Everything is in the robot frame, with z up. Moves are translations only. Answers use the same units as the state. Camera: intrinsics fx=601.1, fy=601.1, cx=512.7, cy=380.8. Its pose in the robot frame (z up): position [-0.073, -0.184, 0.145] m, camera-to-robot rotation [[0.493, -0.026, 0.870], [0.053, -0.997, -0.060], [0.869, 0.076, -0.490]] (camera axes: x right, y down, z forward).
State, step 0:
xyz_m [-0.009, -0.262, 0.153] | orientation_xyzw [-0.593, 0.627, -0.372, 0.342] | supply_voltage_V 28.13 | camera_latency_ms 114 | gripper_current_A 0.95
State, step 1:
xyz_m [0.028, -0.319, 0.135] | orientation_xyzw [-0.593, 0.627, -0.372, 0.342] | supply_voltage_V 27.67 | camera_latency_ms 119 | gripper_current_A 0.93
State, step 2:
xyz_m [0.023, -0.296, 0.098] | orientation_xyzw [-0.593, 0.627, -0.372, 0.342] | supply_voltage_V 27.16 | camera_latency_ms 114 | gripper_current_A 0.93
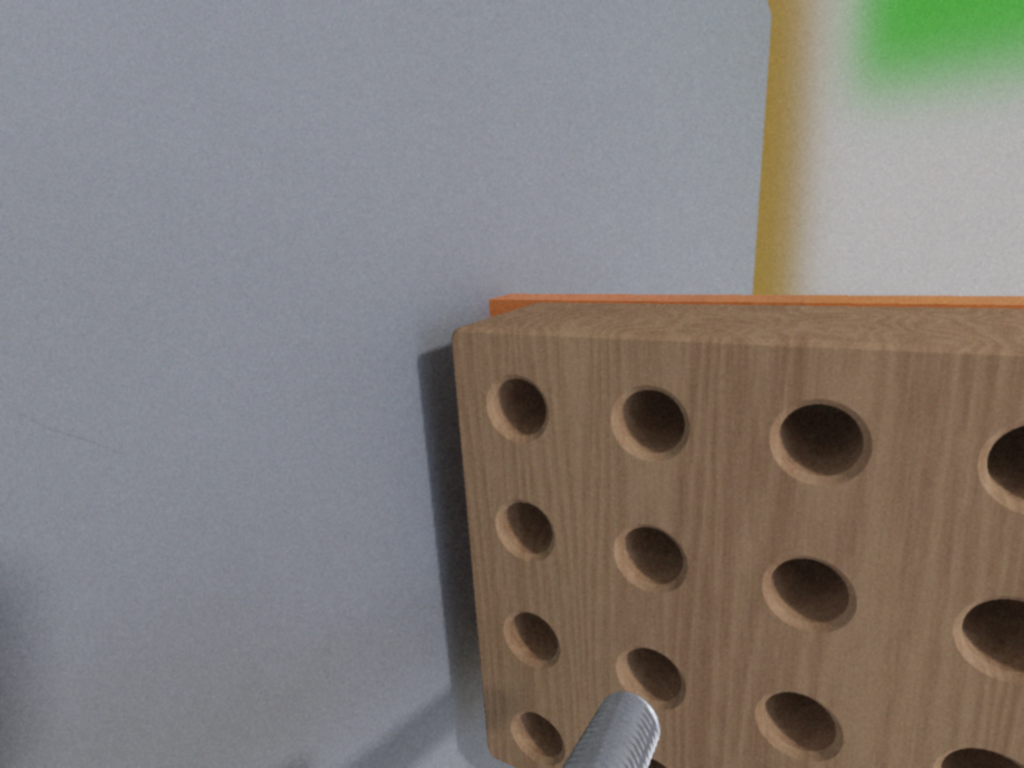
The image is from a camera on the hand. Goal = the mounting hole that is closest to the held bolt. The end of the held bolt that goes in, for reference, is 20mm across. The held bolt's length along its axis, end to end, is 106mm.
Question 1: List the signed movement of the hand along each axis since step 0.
[0.032, -0.034, -0.055]
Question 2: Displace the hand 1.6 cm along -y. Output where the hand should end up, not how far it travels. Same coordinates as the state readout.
[0.023, -0.312, 0.098]
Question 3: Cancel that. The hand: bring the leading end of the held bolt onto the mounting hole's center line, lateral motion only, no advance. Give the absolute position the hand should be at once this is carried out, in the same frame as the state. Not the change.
[0.023, -0.295, 0.099]
